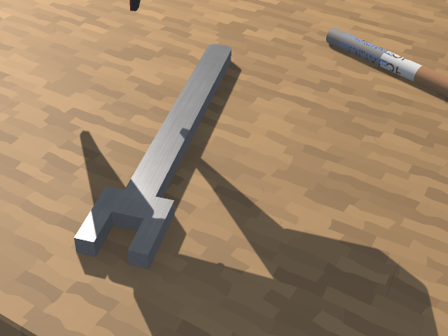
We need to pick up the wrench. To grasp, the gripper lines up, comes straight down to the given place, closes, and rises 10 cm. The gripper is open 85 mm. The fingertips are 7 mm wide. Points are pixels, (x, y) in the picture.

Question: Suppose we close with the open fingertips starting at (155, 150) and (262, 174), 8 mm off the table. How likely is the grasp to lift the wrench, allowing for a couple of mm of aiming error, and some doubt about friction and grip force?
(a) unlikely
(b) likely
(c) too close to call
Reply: a
